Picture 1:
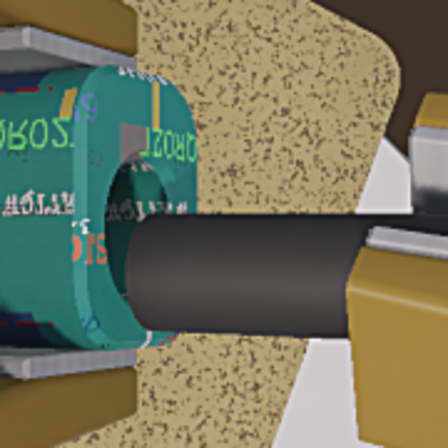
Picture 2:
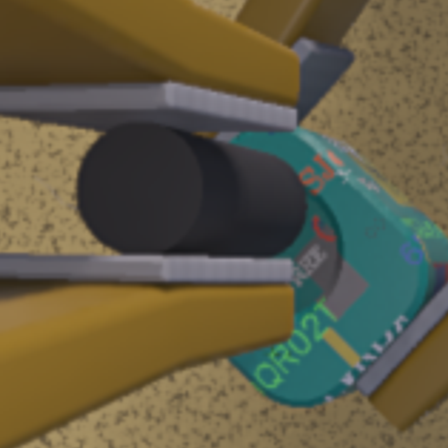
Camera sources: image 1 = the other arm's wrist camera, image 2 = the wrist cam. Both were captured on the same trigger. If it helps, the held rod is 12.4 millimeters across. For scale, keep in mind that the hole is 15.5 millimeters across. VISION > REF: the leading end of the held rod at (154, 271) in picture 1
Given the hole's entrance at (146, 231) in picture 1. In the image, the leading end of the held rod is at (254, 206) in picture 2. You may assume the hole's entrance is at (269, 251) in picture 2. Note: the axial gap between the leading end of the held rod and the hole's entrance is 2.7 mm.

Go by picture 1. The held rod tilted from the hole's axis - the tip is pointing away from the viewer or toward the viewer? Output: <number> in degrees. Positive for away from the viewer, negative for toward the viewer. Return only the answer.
-1
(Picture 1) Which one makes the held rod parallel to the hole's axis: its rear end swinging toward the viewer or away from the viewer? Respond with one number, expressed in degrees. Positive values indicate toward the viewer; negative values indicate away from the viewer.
1
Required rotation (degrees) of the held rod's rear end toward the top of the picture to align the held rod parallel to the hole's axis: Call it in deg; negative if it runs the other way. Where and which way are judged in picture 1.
1
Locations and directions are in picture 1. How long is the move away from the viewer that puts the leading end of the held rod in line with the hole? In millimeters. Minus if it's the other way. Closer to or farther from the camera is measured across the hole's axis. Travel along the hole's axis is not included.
3.1
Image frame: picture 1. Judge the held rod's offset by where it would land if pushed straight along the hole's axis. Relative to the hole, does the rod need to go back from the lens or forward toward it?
Back from the lens, 3.1 mm.
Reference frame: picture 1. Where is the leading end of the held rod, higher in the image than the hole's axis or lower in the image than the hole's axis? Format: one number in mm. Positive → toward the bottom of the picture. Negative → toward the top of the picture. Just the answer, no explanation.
4.2
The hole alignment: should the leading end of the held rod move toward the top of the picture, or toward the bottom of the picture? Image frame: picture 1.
up
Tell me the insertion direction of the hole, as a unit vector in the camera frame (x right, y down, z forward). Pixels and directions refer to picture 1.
[-0.87, 0.00, 0.49]
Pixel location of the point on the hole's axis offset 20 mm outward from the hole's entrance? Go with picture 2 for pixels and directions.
(223, 250)
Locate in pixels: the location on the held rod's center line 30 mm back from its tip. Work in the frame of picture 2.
(171, 193)
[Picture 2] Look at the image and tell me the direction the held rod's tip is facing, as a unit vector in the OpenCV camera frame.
[0.24, 0.00, 0.97]
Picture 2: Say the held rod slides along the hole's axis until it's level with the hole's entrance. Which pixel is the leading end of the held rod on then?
(260, 206)
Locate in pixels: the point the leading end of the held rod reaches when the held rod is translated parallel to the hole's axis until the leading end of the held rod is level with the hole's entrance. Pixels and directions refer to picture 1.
(132, 271)
